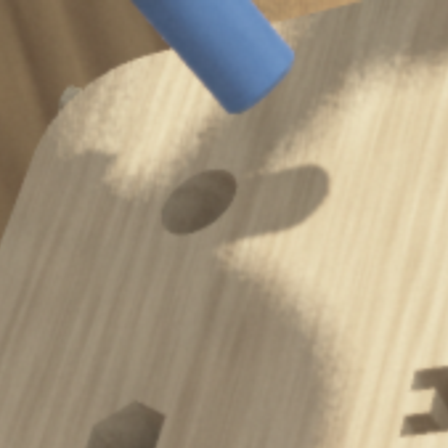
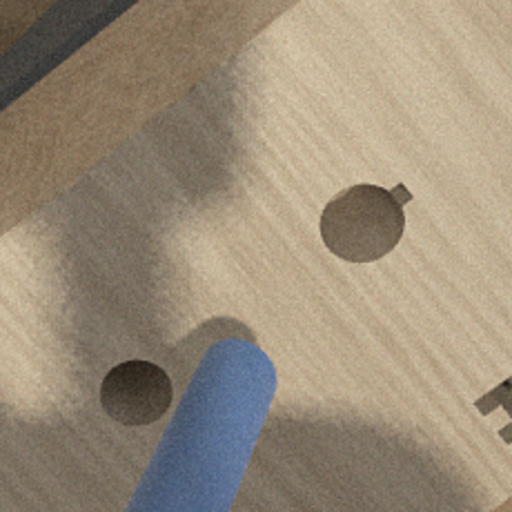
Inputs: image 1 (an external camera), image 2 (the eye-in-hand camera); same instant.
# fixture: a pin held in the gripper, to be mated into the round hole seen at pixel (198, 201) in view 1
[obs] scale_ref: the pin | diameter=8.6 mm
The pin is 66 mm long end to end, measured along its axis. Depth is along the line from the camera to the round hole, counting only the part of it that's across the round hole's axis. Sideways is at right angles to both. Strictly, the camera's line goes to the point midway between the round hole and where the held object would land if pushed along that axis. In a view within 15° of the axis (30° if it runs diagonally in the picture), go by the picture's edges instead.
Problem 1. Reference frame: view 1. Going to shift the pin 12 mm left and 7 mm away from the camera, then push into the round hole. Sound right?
Not yet. Tilt the pin's rear end 7° right and 23° towards the camera, pivoting on its leading end. Then make that move, and guide it straight in.
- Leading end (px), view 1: (264, 87)
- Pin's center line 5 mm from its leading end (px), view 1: (230, 47)
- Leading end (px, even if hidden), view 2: (240, 371)
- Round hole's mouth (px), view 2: (136, 393)
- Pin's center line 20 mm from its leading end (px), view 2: (194, 474)
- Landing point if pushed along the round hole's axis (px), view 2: (221, 321)
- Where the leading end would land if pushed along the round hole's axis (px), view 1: (316, 171)
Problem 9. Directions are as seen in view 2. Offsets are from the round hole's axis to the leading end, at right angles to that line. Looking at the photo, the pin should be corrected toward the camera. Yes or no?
No
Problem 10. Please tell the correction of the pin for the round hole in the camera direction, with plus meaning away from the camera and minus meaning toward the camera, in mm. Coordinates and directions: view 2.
+6 mm
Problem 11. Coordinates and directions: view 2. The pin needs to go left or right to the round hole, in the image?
Left
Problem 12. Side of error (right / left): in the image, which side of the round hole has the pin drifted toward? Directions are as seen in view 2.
Right
